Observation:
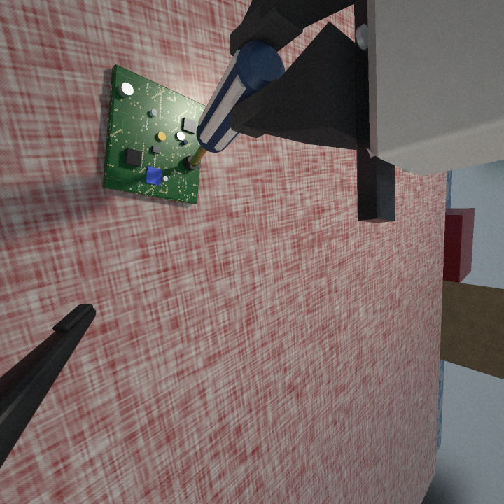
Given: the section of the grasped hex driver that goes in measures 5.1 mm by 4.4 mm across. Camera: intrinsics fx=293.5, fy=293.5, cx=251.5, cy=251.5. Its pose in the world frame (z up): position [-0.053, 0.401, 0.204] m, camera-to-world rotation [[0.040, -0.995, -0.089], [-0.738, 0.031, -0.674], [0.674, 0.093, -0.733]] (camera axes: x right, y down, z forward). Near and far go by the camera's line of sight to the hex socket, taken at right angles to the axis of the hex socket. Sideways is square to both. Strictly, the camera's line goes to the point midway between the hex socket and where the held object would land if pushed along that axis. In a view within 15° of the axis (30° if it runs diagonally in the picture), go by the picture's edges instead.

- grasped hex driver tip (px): (193, 162)
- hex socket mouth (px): (193, 162)
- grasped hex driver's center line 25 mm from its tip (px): (202, 150)
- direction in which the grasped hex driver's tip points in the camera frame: [-0.40, 0.02, 0.92]
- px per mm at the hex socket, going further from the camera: 1.2
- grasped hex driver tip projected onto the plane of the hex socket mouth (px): (191, 162)
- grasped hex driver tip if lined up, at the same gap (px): (196, 161)
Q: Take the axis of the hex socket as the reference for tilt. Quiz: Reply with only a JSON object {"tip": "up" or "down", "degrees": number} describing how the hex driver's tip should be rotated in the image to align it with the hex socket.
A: {"tip": "up", "degrees": 13}
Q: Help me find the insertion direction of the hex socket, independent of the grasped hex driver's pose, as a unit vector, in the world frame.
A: [0.00, 0.00, -1.00]
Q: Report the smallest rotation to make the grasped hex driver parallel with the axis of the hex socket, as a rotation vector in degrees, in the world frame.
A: [19, -7, 0]
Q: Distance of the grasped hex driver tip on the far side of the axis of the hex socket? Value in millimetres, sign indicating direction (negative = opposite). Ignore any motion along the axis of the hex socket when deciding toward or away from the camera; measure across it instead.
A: -2.4
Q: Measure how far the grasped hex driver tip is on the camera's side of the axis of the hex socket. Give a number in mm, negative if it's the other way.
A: 2.4
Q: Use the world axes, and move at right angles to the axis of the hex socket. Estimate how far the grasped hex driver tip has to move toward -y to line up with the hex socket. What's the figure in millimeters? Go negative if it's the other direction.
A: 2.2
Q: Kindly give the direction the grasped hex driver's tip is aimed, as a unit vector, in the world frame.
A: [-0.12, -0.32, -0.94]
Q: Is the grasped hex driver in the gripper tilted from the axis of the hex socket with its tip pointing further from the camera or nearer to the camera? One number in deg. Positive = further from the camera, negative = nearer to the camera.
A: 15
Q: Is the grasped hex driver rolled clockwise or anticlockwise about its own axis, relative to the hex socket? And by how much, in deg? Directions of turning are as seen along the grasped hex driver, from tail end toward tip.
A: Hard to tell from this view: somewhere between 30 degrees clockwise and 10 degrees anticlockwise. I'd look again from closer, or from another side.
